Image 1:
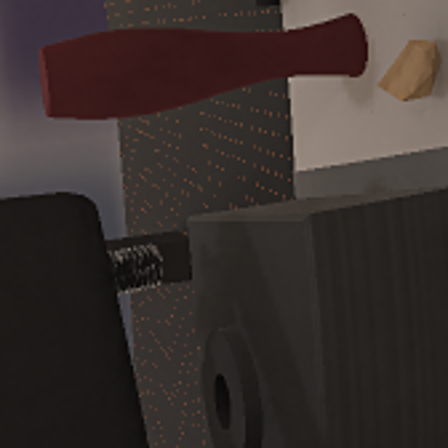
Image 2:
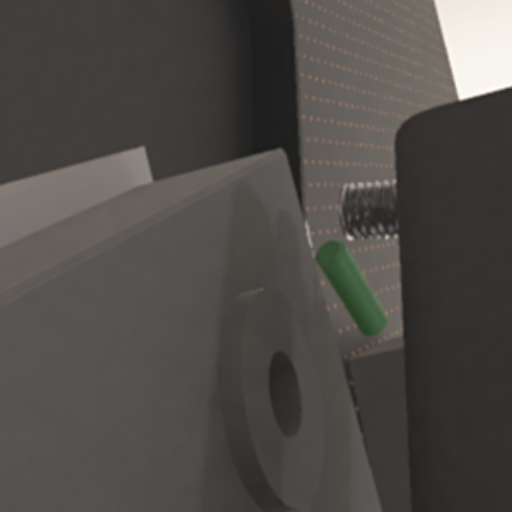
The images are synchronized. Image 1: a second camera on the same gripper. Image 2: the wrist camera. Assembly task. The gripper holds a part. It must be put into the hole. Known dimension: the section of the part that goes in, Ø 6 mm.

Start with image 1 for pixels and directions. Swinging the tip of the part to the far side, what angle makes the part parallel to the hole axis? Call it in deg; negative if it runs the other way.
-8.6
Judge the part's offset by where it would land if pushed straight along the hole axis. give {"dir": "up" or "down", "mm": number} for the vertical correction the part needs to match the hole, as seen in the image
{"dir": "down", "mm": 19.3}
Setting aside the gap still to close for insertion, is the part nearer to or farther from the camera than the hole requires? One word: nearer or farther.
farther
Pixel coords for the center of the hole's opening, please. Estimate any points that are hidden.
(222, 402)
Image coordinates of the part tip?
(155, 264)
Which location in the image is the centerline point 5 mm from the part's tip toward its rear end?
(121, 271)
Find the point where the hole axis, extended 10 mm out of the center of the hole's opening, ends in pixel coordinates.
(145, 414)
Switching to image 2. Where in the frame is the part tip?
(346, 211)
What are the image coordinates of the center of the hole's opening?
(285, 393)
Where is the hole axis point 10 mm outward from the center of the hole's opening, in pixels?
(387, 372)
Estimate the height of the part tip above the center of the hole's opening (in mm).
4.7
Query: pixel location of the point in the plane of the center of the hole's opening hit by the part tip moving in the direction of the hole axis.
(306, 221)
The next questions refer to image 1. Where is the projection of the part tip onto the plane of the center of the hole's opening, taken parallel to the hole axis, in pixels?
(188, 260)
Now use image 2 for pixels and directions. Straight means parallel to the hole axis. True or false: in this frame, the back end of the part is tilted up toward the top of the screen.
False
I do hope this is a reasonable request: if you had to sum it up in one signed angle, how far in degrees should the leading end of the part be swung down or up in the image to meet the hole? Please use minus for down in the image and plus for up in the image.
-9.4°
